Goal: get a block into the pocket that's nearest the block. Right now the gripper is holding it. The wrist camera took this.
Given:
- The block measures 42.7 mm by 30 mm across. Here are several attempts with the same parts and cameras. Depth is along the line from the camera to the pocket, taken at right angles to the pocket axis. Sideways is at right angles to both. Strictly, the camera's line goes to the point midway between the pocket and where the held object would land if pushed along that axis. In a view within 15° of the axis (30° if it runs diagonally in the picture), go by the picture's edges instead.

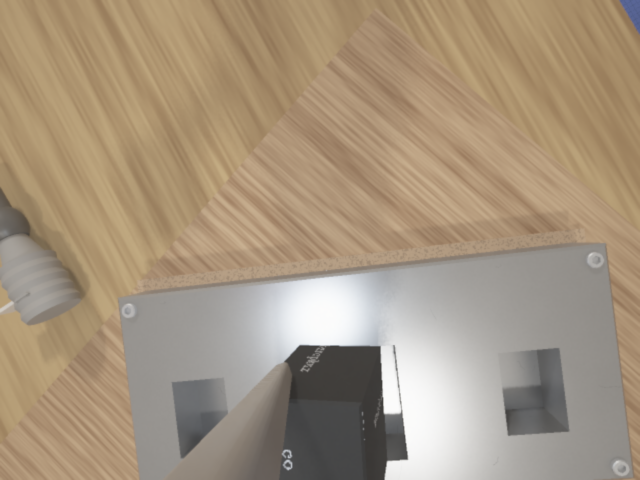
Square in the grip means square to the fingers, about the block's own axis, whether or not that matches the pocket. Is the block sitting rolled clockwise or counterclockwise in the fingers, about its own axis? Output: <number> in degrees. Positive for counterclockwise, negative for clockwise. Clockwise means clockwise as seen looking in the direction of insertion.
-17
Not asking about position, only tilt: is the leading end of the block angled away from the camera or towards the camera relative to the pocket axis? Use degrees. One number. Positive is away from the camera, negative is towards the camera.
-5
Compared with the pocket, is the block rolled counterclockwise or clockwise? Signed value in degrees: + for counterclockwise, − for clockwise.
-4
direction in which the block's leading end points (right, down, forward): [0.24, -0.09, 0.97]

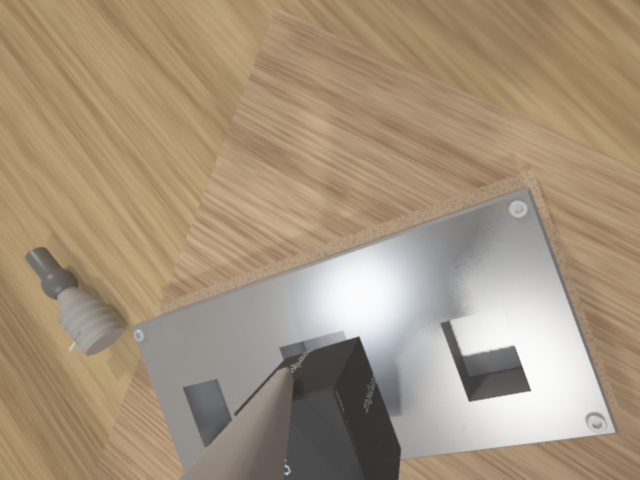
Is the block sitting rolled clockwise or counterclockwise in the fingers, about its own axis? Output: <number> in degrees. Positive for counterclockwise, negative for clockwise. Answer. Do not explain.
0
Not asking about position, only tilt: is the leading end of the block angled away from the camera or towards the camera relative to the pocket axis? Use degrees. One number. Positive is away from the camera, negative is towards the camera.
6
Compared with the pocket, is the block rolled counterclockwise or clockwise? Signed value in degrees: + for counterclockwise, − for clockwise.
0
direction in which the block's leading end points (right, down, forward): [0.23, -0.08, 0.97]

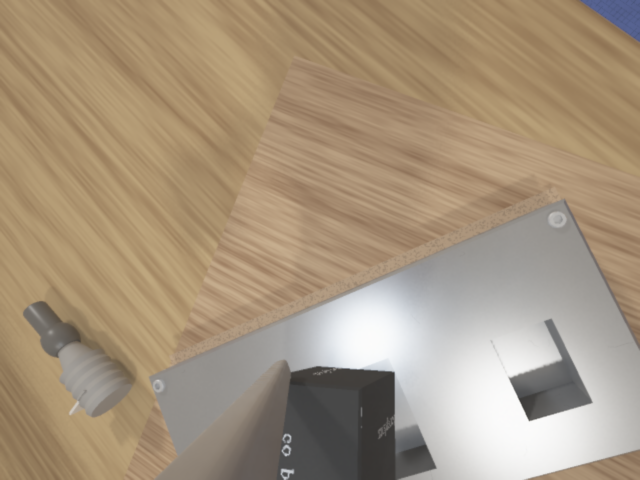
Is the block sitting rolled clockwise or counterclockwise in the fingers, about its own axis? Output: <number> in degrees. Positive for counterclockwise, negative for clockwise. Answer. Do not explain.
-17
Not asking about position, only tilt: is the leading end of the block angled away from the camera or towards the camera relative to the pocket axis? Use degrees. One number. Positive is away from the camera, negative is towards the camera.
9
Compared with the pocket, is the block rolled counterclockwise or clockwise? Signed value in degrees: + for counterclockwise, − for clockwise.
-22
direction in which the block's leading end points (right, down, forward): [0.36, 0.19, 0.91]
